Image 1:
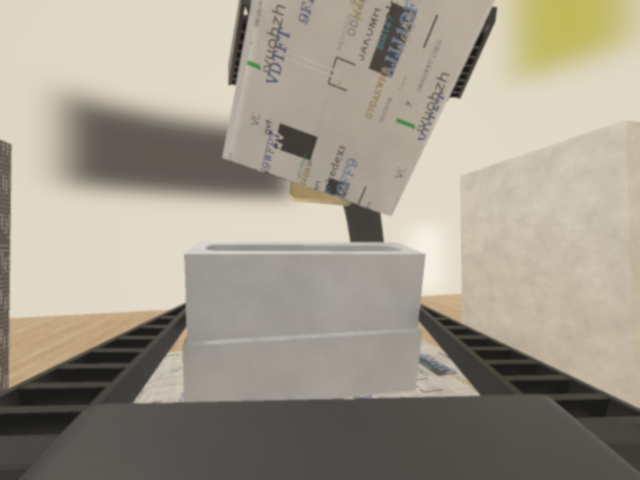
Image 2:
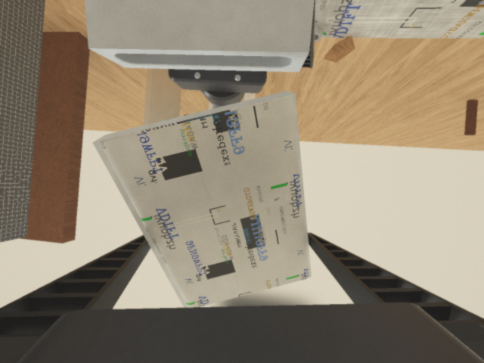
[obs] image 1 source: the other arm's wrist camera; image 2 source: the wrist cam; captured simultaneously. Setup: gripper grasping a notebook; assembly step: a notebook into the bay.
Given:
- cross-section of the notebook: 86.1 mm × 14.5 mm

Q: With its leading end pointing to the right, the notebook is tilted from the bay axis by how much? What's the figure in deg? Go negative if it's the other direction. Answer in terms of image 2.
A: -17
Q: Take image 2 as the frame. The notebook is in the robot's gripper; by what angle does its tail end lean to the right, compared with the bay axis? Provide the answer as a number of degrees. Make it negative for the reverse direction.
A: 17
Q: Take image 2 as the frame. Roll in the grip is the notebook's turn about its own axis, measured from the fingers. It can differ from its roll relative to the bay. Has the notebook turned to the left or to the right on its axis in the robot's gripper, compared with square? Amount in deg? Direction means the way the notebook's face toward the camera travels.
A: 4° right
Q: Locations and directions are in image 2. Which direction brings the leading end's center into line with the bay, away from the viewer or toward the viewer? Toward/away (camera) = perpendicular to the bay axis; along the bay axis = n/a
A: away
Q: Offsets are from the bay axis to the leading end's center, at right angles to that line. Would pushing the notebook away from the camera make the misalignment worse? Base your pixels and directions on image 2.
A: No
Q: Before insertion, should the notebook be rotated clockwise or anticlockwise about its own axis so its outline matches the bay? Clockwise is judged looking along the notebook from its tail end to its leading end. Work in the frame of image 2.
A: anticlockwise
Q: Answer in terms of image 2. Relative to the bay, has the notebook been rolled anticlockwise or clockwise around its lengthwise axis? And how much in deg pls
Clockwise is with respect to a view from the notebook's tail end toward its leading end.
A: 11° clockwise
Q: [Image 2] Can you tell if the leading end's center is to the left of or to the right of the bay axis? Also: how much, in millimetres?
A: 2.4 mm left
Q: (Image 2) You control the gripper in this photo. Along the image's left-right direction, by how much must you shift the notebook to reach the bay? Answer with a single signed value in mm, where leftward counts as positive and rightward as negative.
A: -2.4 mm
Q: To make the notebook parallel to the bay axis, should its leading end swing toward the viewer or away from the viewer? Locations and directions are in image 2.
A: away
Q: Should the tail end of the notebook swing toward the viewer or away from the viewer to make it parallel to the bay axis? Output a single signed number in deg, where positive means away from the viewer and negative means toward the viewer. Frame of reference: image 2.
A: -15
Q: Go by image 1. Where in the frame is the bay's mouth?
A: (310, 247)
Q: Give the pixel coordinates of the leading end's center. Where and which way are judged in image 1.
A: (311, 185)
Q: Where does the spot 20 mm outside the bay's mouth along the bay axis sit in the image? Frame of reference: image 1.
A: (312, 202)
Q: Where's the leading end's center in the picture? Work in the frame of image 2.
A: (197, 114)
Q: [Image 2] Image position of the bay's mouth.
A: (202, 61)
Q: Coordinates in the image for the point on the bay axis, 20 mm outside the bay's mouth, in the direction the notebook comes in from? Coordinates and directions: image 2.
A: (202, 103)
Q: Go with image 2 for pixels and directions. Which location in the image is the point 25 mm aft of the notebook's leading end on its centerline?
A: (212, 166)
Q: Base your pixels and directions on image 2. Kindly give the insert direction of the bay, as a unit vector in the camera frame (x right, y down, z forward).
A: [0.05, -0.98, -0.19]
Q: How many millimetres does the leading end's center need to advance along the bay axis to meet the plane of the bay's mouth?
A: 27.7 mm
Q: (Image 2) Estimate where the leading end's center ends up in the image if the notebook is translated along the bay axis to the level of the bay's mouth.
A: (197, 44)
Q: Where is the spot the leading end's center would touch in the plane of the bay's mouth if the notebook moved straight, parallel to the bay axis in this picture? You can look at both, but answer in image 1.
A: (309, 240)
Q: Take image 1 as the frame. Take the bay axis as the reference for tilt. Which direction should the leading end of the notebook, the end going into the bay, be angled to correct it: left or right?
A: right
